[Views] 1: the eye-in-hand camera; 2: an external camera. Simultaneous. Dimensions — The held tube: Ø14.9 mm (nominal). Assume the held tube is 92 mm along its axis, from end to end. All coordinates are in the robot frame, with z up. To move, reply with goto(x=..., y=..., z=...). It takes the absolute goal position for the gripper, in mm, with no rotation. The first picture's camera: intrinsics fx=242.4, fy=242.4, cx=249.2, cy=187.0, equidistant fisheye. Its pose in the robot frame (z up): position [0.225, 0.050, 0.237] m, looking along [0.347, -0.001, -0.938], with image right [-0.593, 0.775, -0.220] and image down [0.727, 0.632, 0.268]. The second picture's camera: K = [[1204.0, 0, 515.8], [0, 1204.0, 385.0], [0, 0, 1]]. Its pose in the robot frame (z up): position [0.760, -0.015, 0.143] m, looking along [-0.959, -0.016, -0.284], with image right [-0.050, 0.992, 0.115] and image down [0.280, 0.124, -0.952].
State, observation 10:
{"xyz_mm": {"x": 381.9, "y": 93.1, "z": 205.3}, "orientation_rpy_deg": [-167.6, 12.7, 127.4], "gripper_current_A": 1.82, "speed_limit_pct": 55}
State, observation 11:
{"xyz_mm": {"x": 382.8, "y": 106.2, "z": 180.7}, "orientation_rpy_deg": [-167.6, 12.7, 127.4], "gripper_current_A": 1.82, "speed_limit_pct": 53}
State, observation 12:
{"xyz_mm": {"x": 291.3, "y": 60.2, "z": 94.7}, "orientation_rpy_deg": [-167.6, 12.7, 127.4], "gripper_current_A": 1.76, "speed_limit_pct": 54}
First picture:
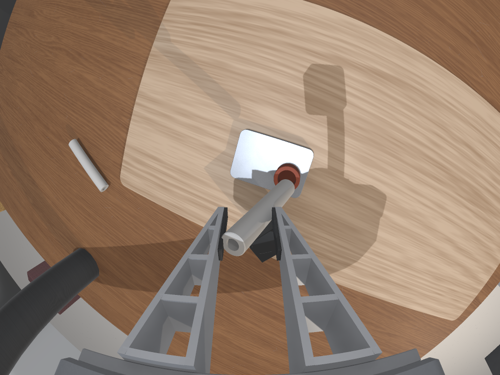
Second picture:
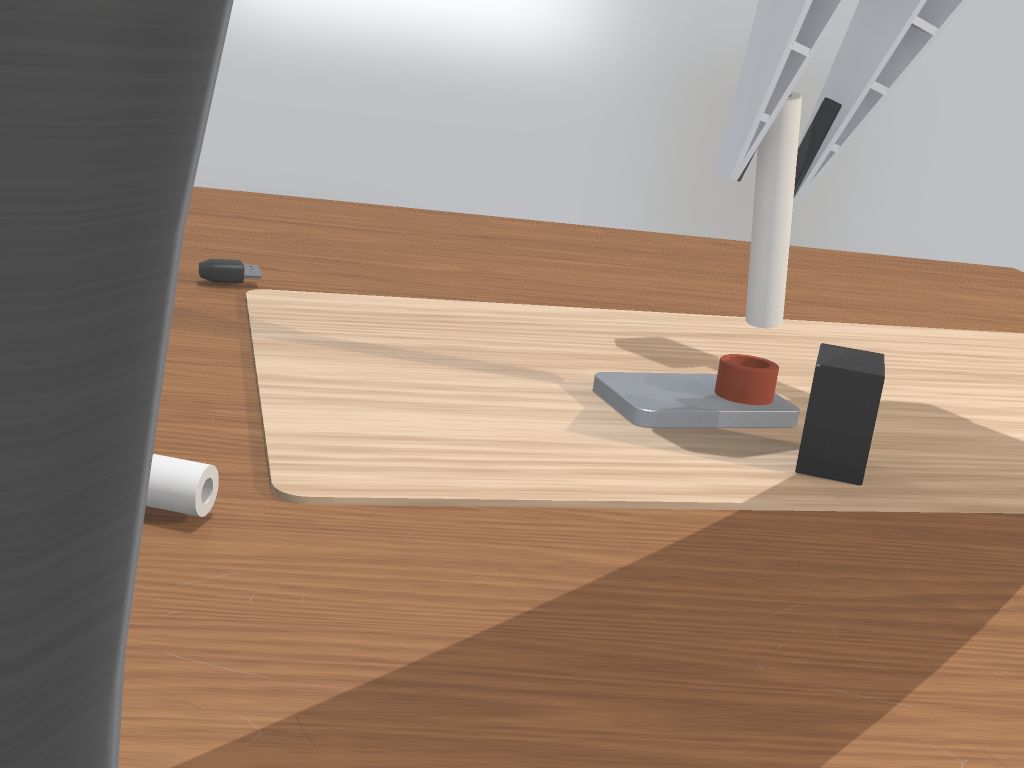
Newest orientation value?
[-167.6, 12.7, 127.4]
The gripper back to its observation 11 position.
goto(x=382.8, y=106.2, z=180.7)
